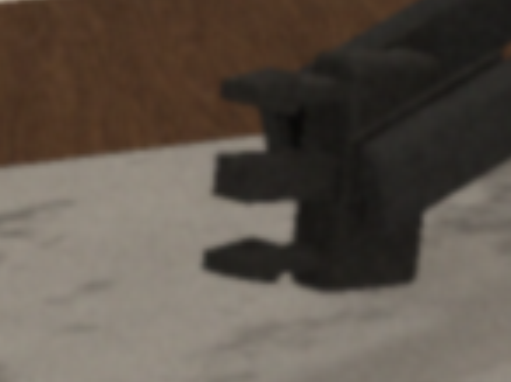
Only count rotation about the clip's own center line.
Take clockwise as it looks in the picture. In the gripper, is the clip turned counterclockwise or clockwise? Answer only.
Counterclockwise
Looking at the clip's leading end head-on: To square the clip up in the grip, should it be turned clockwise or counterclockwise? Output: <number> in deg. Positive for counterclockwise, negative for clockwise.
-11
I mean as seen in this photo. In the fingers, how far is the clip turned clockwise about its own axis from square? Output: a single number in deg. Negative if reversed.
-11
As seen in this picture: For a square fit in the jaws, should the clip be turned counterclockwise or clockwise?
Clockwise
